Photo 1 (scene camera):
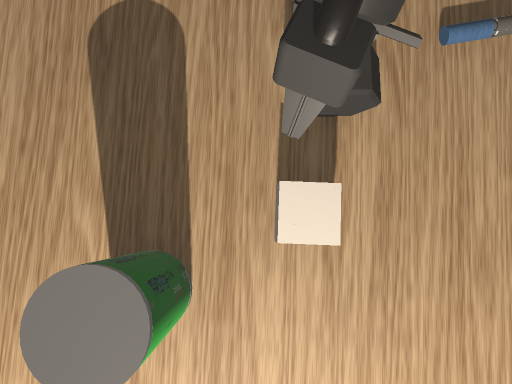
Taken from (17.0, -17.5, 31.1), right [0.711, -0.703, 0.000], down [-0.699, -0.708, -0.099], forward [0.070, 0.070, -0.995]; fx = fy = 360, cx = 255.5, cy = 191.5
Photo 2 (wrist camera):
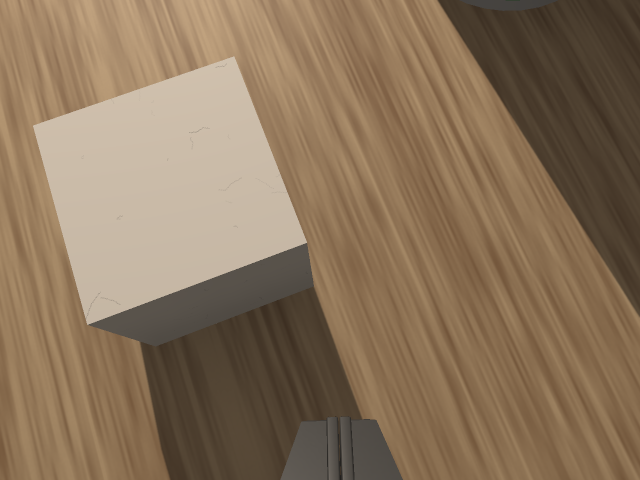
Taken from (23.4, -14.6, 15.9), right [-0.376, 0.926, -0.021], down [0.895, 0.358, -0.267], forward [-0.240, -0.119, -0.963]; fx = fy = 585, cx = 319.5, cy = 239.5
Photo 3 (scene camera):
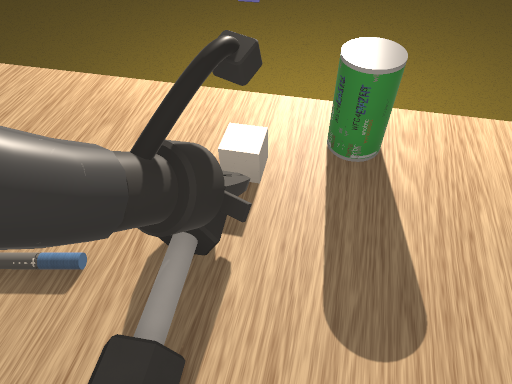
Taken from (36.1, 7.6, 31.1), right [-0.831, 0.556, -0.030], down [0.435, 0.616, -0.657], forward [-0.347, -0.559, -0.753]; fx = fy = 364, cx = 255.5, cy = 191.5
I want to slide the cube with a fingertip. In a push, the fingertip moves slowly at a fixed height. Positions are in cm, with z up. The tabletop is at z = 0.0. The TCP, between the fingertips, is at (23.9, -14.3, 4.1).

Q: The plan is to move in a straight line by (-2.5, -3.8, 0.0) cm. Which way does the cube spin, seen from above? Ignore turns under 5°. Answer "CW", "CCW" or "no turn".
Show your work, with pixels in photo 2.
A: The push goes from (339, 438) to (215, 249).
In photo 2, it goes mostly up.
The center of mass is at (191, 215). Projected to the push's height, it's at (171, 189).
The push's line passes through the center of mass.
Pushing up, through the center of mass, slides it with almost no turn.
Answer: no turn
